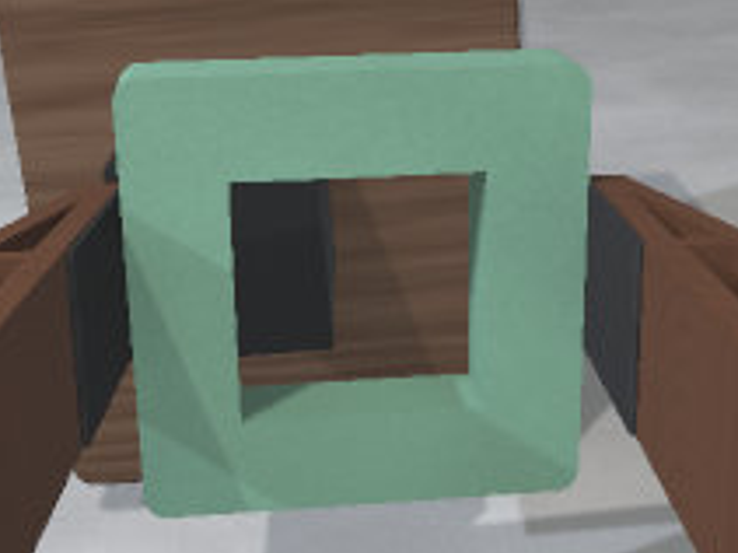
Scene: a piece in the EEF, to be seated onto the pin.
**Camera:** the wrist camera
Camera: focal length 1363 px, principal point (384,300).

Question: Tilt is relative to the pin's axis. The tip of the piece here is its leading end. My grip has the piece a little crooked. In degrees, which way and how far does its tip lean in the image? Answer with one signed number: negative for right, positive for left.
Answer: 5°
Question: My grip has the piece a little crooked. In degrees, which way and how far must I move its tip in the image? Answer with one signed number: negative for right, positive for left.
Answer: -5°
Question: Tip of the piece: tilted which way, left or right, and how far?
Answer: 5° to the left
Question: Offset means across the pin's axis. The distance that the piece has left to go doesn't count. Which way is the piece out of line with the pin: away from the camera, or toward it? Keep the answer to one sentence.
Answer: It is out of line toward the camera.
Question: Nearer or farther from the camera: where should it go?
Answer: farther
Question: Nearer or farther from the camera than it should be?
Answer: nearer
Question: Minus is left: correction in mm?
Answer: -14.8 mm
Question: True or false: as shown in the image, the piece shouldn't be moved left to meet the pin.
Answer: False
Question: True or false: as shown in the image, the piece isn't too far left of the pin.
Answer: True
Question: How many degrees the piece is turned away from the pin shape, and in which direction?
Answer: 4° clockwise
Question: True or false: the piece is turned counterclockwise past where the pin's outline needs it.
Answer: False
